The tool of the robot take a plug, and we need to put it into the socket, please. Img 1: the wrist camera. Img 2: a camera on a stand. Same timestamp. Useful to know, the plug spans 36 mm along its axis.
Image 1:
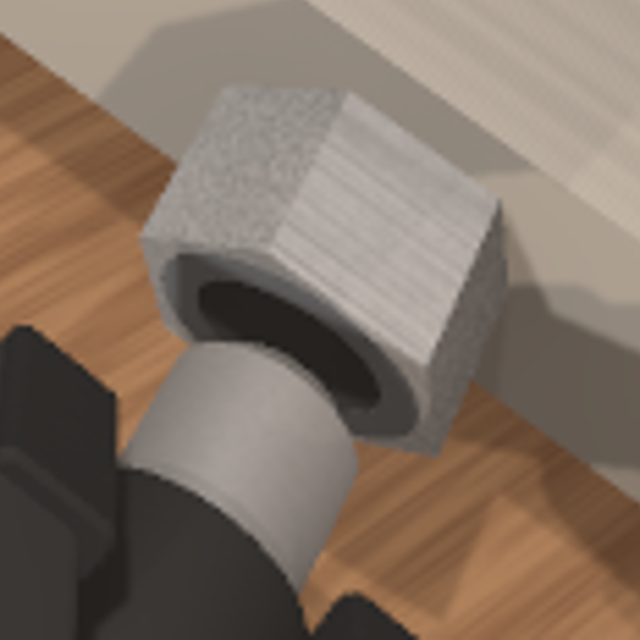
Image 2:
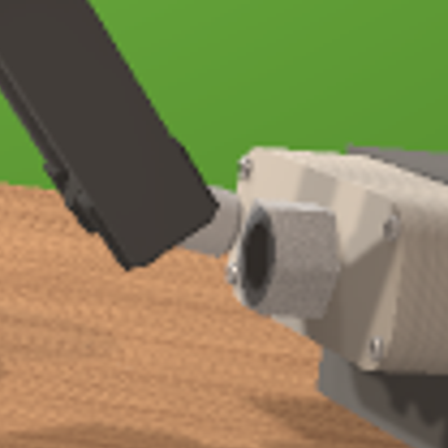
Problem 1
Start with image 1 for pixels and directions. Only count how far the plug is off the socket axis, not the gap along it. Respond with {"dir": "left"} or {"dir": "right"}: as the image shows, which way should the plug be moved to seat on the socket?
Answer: {"dir": "left"}

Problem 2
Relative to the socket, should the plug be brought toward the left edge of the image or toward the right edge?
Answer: It should be brought toward the left edge.

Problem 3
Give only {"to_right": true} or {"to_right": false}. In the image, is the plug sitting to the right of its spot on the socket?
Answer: {"to_right": true}

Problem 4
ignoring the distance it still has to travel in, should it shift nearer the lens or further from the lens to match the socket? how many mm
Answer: further from the lens, 6 mm

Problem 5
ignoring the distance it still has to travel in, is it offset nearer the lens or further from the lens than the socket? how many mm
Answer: nearer the lens, 6 mm

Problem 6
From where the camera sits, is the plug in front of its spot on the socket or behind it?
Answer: in front

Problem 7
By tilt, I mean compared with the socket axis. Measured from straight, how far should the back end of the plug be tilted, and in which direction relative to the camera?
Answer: 12°, away from the camera
